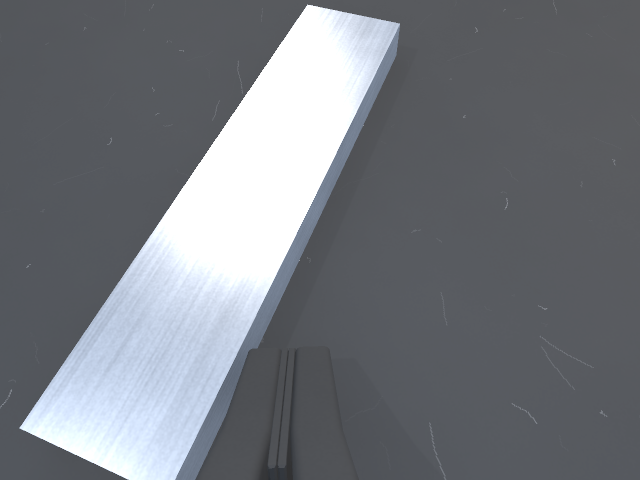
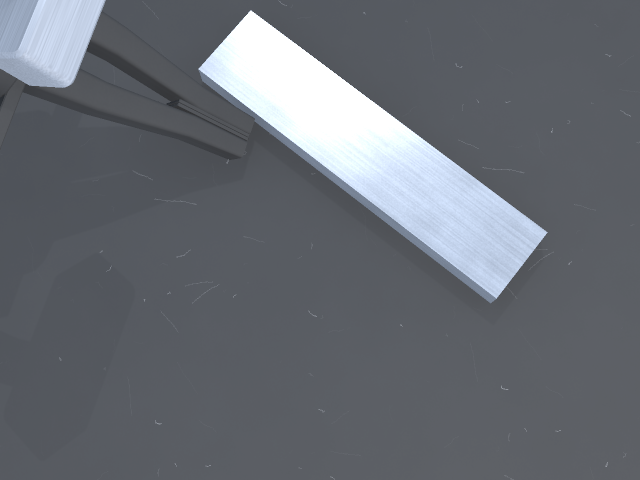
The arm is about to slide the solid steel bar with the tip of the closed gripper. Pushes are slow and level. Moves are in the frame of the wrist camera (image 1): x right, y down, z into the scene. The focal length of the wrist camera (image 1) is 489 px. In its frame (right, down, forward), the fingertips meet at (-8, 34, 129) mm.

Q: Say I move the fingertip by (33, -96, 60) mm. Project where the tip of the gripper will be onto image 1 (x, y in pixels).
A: (383, 81)

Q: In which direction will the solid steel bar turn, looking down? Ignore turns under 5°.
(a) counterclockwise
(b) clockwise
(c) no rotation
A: c
